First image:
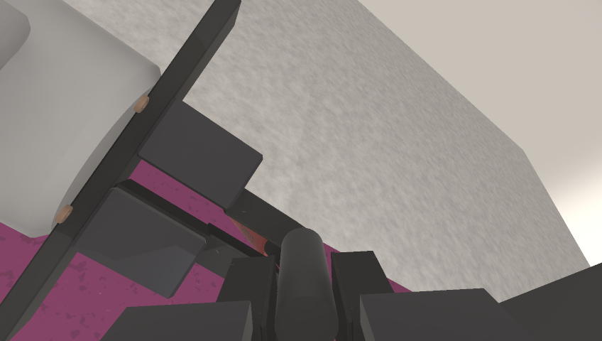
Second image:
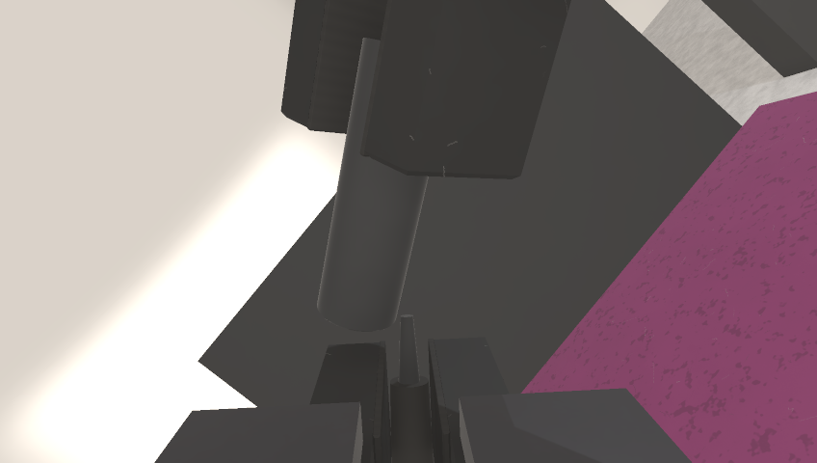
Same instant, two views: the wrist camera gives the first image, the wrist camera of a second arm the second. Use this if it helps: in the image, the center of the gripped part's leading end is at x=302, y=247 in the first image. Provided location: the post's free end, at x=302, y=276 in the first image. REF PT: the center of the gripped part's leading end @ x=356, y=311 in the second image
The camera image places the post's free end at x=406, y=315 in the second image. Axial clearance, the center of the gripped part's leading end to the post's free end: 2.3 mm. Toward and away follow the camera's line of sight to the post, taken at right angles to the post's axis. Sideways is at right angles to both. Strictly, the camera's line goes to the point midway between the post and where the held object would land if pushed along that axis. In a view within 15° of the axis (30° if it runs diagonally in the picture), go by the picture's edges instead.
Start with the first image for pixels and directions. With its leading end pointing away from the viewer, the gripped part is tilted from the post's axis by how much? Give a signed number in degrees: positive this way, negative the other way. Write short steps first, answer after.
Leading end at x=302, y=247
30 mm back along its center line: x=305, y=300
If it were straight, that would be at x=354, y=291
The difference has a component of 25.8 px toward the viewer
At about 3.76 px/mm, that's 25.8 / 3.76 = 6.9 mm
Its rear end leans asin(6.9 / 30) = 13° that way, so its leading end points away from the viewer
Final answer: 13
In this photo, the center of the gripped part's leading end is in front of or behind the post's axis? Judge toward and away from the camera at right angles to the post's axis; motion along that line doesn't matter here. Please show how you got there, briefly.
The first image: leading end at x=302, y=247, post at x=302, y=276
The second image: leading end at x=356, y=311, post at x=406, y=315
Let g be the gap along the axis, d the offset away from the first image's camera, and s the offset downward in the first image
s ≈ -6.3 mm
In the first image it looks -5.9 mm out along the axis: 0.54 g + 0.84 d + 0.04 s = -5.9
In the second image it looks 0.9 mm out along the axis: 0.98 g + 0.19 d - 0.04 s = 0.9
Solving: g = 2.2 mm, d = -8.2 mm
Final answer: in front
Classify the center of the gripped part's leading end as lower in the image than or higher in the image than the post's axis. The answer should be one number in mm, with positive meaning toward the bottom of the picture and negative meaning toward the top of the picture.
-6.3
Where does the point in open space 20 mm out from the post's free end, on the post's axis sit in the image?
x=332, y=307
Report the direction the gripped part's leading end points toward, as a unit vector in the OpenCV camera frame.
[-0.01, -0.19, 0.98]
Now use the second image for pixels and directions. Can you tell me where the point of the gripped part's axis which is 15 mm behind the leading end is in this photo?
x=374, y=221
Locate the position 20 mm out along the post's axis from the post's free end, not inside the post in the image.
x=402, y=197
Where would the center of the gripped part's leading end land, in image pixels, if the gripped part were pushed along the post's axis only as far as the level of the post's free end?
x=357, y=326
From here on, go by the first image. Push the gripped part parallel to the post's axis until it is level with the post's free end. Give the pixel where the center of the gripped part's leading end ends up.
x=299, y=244
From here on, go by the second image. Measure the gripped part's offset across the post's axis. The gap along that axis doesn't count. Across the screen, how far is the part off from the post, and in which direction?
8.0 mm to the left
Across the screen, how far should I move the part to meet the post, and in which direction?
8.0 mm to the right
